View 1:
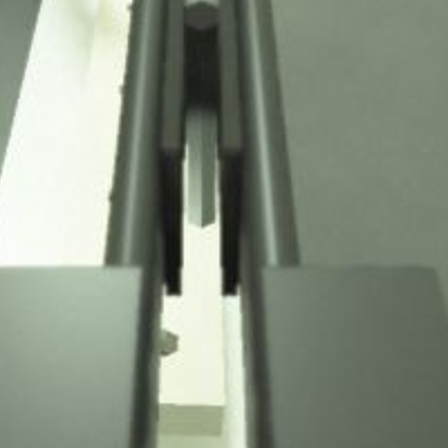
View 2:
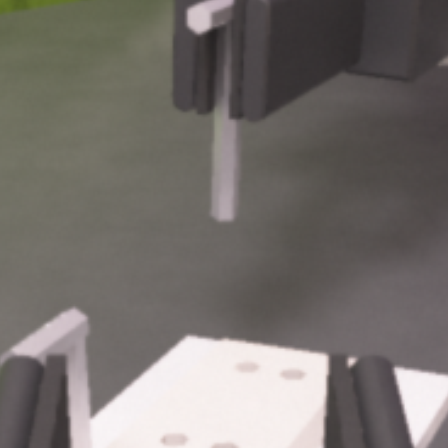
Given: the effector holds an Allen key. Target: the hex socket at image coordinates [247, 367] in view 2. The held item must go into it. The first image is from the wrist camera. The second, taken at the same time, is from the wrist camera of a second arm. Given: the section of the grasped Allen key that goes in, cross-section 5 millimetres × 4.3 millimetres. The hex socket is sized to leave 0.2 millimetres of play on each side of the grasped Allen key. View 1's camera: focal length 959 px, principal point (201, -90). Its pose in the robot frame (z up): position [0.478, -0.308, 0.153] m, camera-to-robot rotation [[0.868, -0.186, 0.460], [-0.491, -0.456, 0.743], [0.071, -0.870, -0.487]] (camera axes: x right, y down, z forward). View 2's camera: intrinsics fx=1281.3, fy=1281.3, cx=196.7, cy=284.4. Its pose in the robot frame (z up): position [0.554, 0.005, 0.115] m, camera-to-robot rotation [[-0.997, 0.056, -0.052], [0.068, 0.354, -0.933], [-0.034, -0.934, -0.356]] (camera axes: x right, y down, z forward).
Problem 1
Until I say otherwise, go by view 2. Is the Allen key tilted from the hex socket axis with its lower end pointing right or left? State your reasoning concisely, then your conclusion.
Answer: Lower end at (224, 217)
30 mm back along its center line: (230, 57)
If it were straight, that would be at (219, 56)
The difference has a component of 10.8 px right
At about 5.65 px/mm, that's 10.8 / 5.65 = 1.9 mm
Its top leans asin(1.9 / 30) = 4° that way, so its lower end points left
=> left
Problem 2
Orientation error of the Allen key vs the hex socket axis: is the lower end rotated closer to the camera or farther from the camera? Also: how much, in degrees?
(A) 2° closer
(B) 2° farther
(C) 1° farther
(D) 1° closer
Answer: B
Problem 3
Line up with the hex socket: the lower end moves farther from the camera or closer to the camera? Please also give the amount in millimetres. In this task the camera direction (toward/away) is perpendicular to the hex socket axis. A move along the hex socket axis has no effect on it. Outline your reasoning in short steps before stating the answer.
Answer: View 2: lower end at (224, 217), hex socket at (247, 367)
View 1: lower end at (201, 217), hex socket at (164, 342)
Let g be the gap along the axis, d the offset away from view 2's camera, and s the offset to the right in view 2
s ≈ -3.6 mm
In view 2 it looks 27.9 mm out along the axis: 0.91 g + 0.42 d = 27.9
In view 1 it looks 17.6 mm out along the axis: 0.59 g - 0.72 d - 0.36 s = 17.6
Solving: g = 29.8 mm, d = 1.8 mm
=> closer, 1.8 mm
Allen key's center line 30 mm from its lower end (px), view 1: (201, 59)
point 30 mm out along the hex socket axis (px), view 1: (174, 213)
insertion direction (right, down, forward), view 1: [-0.07, 0.87, 0.49]
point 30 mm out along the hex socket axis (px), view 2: (243, 218)
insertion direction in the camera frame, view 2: [0.03, 0.93, 0.36]
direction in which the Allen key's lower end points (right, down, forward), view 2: [-0.03, 0.92, 0.39]
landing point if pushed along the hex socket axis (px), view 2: (228, 363)
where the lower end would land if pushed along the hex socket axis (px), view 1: (188, 345)
